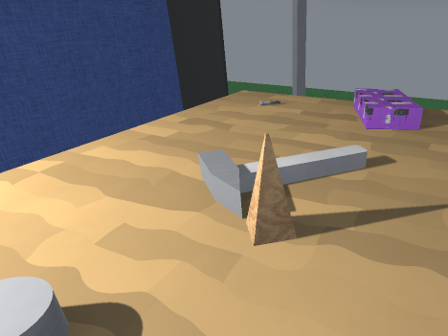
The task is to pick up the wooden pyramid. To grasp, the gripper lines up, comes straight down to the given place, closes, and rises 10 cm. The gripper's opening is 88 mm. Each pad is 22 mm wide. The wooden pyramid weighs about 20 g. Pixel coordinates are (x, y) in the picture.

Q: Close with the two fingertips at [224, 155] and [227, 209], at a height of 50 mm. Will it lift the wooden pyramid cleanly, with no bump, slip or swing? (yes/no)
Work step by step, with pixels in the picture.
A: Way in: clear.
Between the pads: nothing. They close 12 mm to the side of it.
Answer: no
